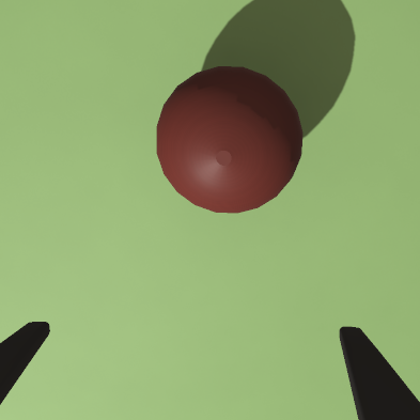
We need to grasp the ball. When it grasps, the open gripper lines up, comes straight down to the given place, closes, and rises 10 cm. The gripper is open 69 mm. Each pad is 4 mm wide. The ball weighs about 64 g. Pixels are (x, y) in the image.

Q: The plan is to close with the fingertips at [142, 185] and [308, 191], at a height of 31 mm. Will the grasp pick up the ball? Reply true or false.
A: false
